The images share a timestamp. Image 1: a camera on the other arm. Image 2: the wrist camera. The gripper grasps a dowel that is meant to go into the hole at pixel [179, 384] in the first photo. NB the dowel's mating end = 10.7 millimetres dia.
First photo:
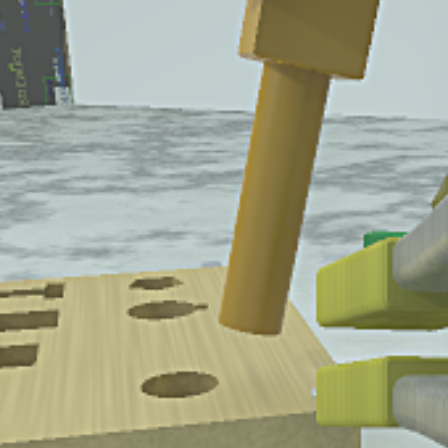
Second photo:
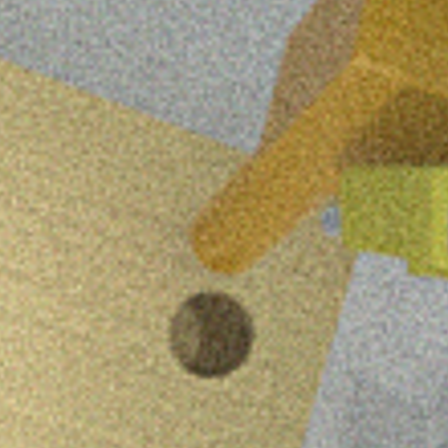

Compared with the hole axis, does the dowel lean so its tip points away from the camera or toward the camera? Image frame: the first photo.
Toward

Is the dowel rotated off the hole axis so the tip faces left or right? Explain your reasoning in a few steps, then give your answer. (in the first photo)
Tip at (249, 326)
30 mm back along its center line: (283, 144)
If it were straight, that would be at (239, 141)
The difference has a component of 44.8 px right
At about 6.36 px/mm, that's 44.8 / 6.36 = 7.0 mm
Its tail end leans asin(7.0 / 30) = 13° that way, so its tip points left
=> Left

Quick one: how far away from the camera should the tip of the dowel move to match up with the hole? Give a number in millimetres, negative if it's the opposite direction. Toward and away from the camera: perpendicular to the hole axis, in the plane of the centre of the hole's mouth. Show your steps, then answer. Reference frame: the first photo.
The first photo: tip at (249, 326), hole at (179, 384)
The second photo: tip at (225, 238), hole at (211, 334)
Let g be the gap along the axis, d the offset away from the first photo's camera, and s the offset to the right in the first photo
s ≈ 12.2 mm
In the first photo it looks 8.8 mm out along the axis: 0.94 g + 0.33 d - 0.01 s = 8.8
In the second photo it looks 2.0 mm out along the axis: 0.26 g - 0.88 d + 0.39 s = 2.0
Solving: g = 7.6 mm, d = 5.4 mm
=> -5.4
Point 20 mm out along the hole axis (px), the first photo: (169, 264)
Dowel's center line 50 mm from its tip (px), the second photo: (366, 98)
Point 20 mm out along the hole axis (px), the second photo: (252, 334)
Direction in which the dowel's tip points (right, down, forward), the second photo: [-0.40, 0.35, 0.85]
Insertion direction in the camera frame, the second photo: [-0.37, 0.12, 0.92]
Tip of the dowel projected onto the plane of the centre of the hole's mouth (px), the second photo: (211, 242)
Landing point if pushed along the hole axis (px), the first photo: (252, 369)
